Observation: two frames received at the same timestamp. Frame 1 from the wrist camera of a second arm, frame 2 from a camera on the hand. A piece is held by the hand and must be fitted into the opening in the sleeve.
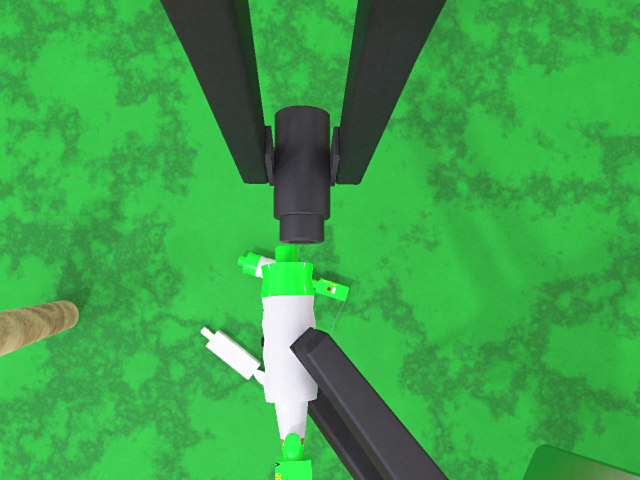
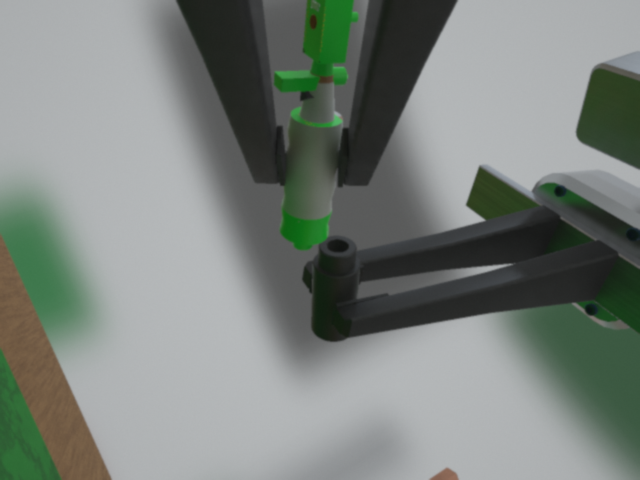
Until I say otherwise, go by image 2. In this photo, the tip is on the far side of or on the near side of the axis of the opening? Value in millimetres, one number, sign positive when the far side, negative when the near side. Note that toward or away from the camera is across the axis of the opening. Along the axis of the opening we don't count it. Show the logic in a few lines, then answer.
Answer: Image 2: tip at (302, 244), opening at (337, 245)
Image 1: tip at (286, 247), opening at (301, 242)
Let g be the gap along the axis, d the offset away from image 2's camera, and s the offset to the right in image 2
s ≈ -9.9 mm
In image 2 it looks -0.3 mm out along the axis: 0.81 g + 0.59 d + 0.03 s = -0.3
In image 1 it looks -4.0 mm across the axis (right is positive): -0.89 d + 0.46 s = -4.0
Solving: g = 0.4 mm, d = -0.6 mm
=> -0.6
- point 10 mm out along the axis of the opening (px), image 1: (301, 283)
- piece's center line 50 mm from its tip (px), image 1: (293, 449)
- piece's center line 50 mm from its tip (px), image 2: (322, 66)
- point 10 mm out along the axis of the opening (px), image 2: (339, 216)
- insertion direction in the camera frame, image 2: [-0.03, 0.81, 0.58]
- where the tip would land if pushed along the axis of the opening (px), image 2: (302, 245)
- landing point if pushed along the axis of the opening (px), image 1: (286, 246)
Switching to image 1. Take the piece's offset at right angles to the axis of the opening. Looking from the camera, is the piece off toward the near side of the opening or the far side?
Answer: Far side
